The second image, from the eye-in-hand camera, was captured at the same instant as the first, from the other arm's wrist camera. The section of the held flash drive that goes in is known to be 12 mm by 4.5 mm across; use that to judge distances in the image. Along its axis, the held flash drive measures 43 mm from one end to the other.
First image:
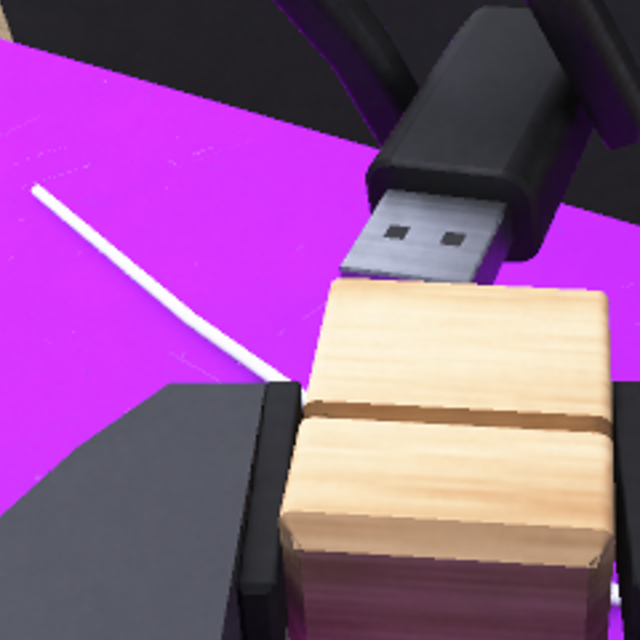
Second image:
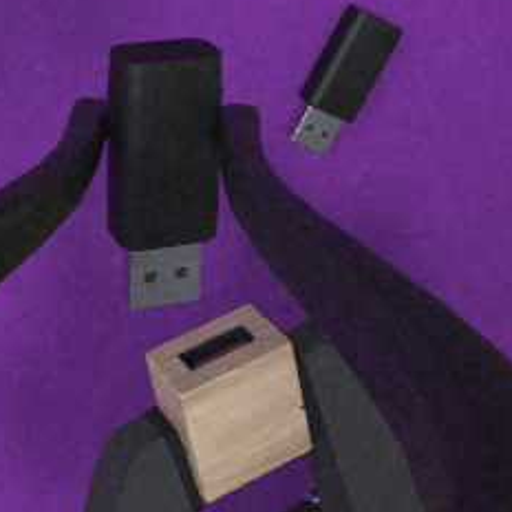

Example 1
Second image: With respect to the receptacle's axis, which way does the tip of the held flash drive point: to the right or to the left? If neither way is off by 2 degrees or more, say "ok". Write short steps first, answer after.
Tip at (160,299)
30 mm back along its center line: (163,128)
If it were straight, that would be at (121,141)
The difference has a component of 44.4 px to the right
At about 6.46 px/mm, that's 44.4 / 6.46 = 6.9 mm
Its rear end leans asin(6.9 / 30) = 13° that way, so its tip points to the left
=> left
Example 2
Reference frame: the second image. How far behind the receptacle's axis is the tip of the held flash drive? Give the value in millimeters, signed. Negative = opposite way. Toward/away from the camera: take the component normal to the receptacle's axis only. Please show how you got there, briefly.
The second image: tip at (160,299), receptacle at (216,347)
The first image: tip at (405,297), receptacle at (468,348)
Let g be the gap along the axis, d the offset away from the second image's camera, and s the offset to the right in the second image
s ≈ -7.2 mm
In the second image it looks 9.1 mm out along the axis: 0.78 g + 0.63 d + 0.01 s = 9.1
In the first image it looks 3.7 mm out along the axis: 0.69 g - 0.67 d + 0.29 s = 3.7
Solving: g = 10.2 mm, d = 1.9 mm
=> +1.9
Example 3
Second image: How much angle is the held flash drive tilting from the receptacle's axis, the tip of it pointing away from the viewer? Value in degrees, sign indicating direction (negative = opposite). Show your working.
If it were straight, the held flash drive would be seen about 54° from end-on
It's seen about 60° from end-on
Its rear end leans 60 - 54 = 6° away from the viewer, so its tip points toward the viewer
=> -6
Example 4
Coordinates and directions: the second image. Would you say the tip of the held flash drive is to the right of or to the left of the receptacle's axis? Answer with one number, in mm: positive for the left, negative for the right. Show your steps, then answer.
Tip at (160,299), receptacle at (216,347)
Gap along the axis ≈ 10.3 mm
Pushed straight in, it lands at (172,349)
Its miss has a component of 43.5 px to the left
Scale that way ≈ 6.04 px/mm
Offset = 43.5 / 6.04 = 7.2 mm
=> +7.2
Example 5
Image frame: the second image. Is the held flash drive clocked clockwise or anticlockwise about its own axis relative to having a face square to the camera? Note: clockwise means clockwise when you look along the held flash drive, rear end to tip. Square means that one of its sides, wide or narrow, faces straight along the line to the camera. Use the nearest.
anticlockwise
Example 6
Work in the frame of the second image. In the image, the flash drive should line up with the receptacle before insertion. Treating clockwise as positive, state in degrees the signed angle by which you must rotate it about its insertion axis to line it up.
-6°
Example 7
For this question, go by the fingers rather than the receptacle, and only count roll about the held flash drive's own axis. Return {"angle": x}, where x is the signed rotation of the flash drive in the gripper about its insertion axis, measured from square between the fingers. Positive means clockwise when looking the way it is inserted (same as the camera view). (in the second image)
{"angle": -24}
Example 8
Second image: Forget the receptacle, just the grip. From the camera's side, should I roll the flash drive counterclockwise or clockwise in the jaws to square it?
clockwise
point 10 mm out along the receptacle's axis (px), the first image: (476,264)
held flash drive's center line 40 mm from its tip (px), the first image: (533,62)
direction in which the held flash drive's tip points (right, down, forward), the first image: [-0.32, 0.46, -0.83]
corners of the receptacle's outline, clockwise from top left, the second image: (177,355), (241,324), (256,339), (191,371)
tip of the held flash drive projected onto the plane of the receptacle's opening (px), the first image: (391,384)
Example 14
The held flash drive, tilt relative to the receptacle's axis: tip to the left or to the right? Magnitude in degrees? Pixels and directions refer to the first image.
left, 14 degrees
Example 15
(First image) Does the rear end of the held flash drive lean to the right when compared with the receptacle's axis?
yes
